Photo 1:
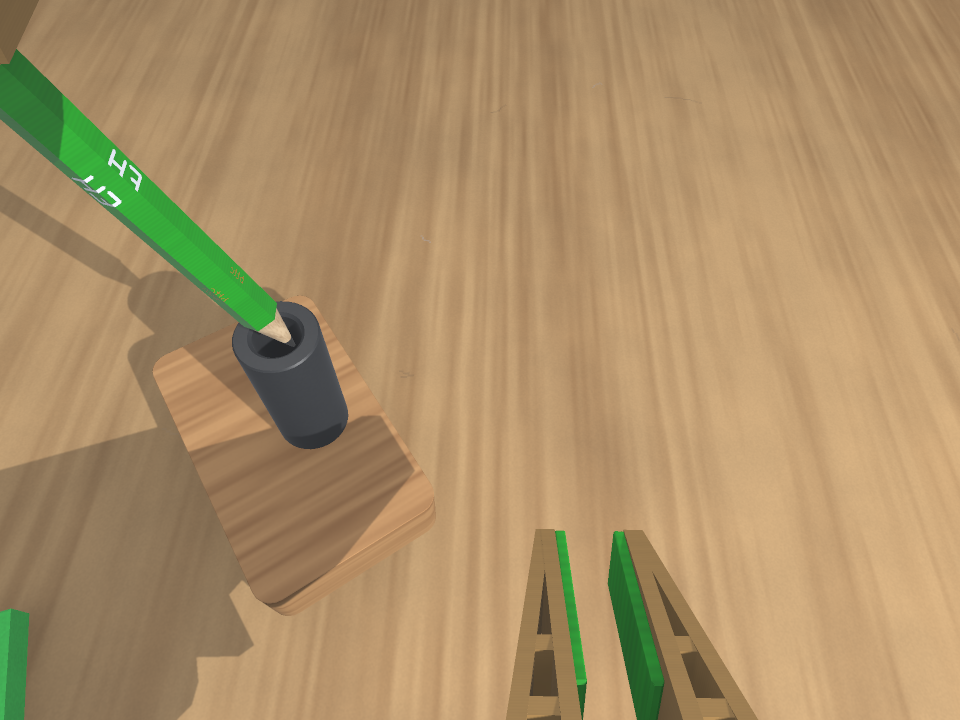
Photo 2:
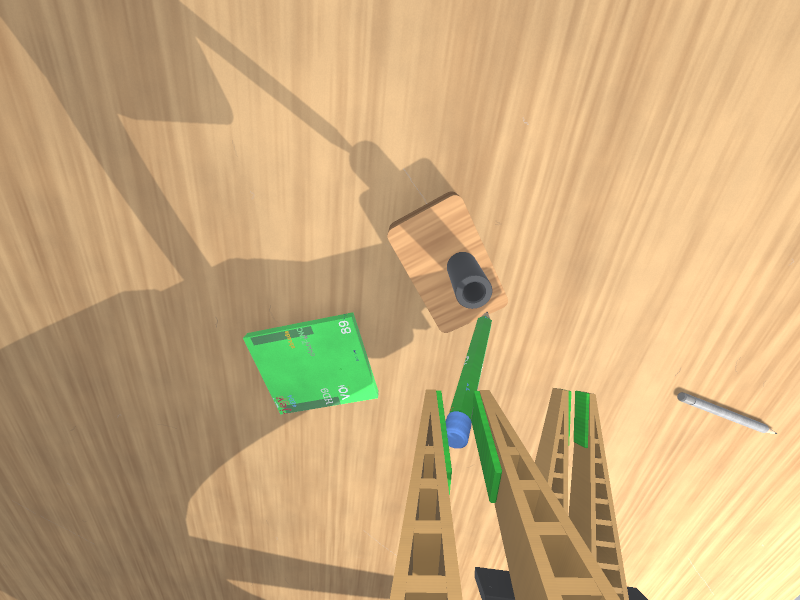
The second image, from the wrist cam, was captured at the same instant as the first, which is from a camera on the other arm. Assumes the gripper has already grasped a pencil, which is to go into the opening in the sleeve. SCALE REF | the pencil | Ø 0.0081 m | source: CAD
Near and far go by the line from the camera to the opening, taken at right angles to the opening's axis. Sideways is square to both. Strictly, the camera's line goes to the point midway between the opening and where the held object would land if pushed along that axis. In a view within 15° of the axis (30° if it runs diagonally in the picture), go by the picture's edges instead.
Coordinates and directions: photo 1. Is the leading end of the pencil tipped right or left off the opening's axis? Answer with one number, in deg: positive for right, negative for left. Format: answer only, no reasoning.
17
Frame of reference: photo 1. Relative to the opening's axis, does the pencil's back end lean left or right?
Left
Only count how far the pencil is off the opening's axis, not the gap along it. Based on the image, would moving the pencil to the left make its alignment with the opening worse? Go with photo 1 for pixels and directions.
No
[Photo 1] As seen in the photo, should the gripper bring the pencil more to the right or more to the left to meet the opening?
It should bring it more to the left.
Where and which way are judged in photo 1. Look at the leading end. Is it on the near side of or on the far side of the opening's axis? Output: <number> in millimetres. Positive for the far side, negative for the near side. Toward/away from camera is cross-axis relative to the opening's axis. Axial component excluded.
-10.2
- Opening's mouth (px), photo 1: (275, 334)
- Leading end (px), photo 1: (293, 345)
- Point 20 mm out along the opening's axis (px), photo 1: (251, 282)
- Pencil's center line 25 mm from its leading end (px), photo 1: (222, 279)
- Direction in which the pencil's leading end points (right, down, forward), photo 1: [0.27, 0.47, 0.84]
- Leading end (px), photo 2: (487, 312)
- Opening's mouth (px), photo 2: (473, 292)
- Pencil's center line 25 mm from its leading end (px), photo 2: (481, 334)
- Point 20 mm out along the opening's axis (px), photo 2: (481, 308)
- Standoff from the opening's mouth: 7.8 mm
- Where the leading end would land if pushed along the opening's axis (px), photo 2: (484, 306)
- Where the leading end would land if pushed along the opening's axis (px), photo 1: (301, 363)
